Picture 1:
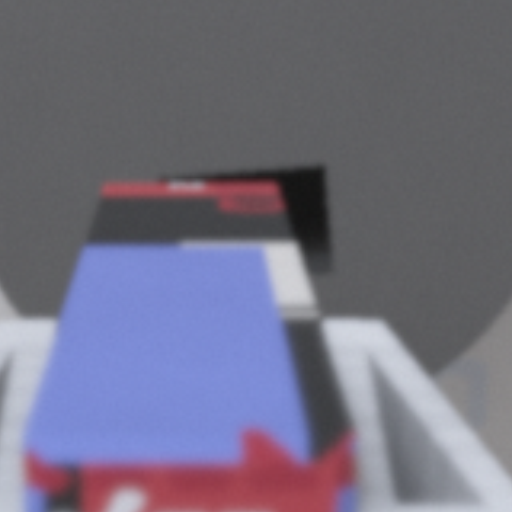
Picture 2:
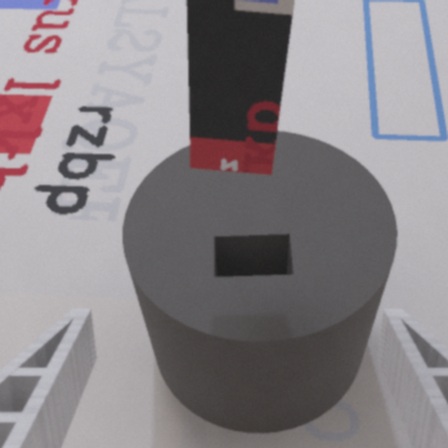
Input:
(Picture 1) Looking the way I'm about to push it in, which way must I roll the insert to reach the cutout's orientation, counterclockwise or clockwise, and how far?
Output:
Counterclockwise, 5°.
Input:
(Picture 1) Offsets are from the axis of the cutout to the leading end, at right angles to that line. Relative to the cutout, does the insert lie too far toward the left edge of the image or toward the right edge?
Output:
It lies too far toward the left edge.
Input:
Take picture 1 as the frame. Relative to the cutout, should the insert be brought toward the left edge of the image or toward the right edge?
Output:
It should be brought toward the right edge.
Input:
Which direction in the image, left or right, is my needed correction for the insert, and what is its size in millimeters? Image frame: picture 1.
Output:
Right, 5 mm
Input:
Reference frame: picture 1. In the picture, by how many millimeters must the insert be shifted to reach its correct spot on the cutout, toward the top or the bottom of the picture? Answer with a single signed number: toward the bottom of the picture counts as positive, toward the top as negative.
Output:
+4 mm
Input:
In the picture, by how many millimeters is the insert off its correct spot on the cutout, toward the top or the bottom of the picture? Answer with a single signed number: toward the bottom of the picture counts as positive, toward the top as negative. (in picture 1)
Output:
-4 mm
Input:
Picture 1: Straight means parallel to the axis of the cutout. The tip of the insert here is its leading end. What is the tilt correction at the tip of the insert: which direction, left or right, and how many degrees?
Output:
Right, 4°
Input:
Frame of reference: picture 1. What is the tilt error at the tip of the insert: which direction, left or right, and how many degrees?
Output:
Left, 4°
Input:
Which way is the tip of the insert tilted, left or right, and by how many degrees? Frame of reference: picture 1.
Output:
Left, 4 degrees
